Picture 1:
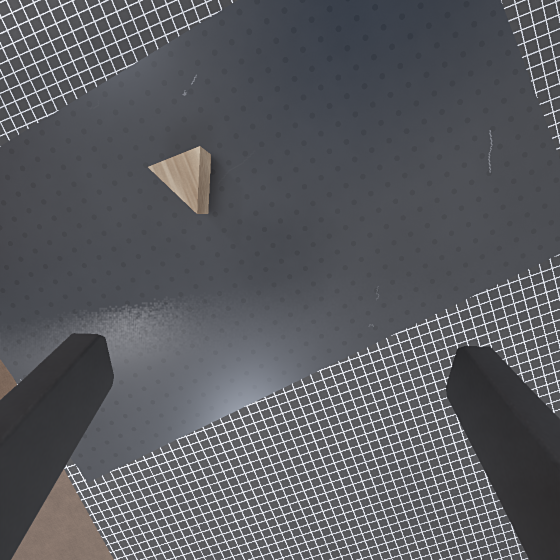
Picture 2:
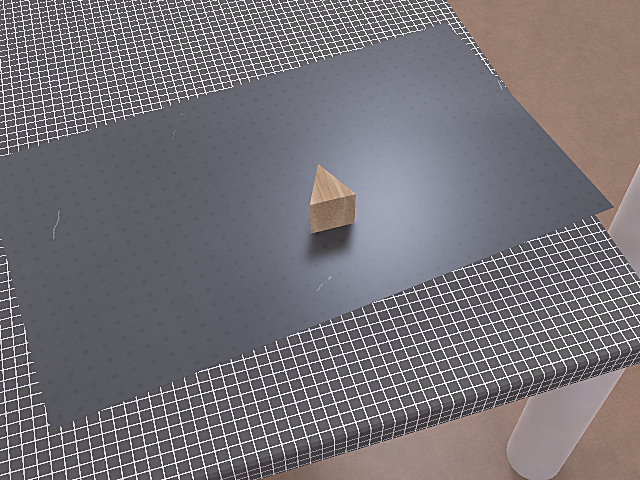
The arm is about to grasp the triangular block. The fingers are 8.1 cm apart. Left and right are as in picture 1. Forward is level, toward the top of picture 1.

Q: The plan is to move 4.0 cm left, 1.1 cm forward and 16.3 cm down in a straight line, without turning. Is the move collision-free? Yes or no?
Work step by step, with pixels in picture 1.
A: Path of the gripper's tip: (279, 363) to (224, 247)
Height above the table: 18.2 cm to 1.8 cm
Nothing is in the way.
Answer: Yes
